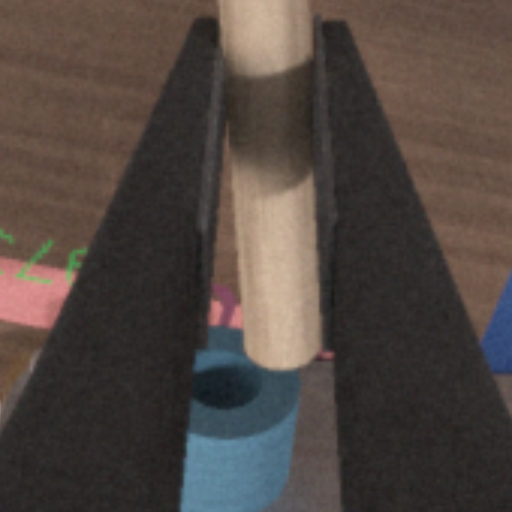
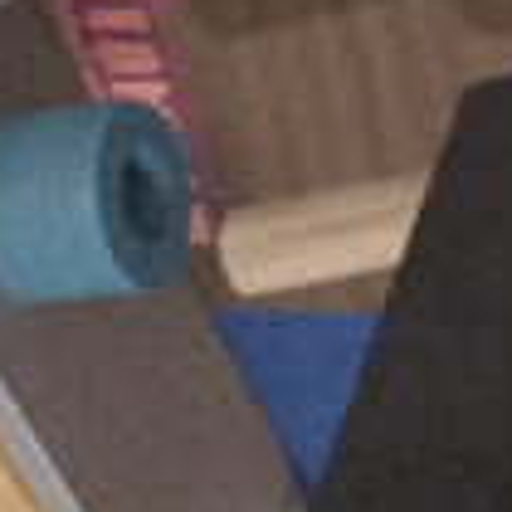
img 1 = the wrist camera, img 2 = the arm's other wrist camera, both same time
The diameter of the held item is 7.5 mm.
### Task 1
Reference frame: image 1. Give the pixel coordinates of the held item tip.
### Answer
(282, 342)
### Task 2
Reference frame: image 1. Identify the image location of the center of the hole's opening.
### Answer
(221, 379)
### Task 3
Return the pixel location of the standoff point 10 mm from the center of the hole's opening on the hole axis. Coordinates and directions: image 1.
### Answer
(229, 302)
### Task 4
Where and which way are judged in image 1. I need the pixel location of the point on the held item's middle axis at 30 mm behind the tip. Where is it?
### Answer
(267, 73)
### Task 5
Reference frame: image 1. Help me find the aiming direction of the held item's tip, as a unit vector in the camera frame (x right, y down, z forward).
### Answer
[0.05, 0.89, 0.46]
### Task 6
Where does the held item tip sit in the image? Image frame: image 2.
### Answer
(245, 252)
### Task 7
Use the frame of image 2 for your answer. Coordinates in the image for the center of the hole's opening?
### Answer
(146, 193)
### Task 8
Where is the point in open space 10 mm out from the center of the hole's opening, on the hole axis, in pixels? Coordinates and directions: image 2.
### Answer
(257, 182)
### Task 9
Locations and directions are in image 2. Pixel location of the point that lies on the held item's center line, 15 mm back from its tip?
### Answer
(404, 216)
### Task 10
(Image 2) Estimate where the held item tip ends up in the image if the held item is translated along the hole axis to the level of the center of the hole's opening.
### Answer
(161, 260)
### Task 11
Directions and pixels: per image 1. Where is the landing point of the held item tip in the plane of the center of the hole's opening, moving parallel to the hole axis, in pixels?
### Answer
(275, 400)
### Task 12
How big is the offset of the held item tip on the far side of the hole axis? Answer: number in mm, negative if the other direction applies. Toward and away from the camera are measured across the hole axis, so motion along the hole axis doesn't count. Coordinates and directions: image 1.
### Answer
-2
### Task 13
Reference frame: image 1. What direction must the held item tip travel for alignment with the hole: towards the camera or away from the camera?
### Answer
Away
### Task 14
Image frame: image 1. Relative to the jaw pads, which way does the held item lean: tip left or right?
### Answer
Right
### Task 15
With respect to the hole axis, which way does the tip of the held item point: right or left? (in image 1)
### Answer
Right
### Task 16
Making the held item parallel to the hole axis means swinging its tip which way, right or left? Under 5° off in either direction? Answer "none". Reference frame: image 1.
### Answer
Left
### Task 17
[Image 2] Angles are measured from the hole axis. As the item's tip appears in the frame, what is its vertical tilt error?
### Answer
Tip tilted down
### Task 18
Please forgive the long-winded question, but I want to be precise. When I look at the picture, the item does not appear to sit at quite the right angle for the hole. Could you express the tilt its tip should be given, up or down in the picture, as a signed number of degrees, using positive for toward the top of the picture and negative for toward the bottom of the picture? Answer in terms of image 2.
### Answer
+6°
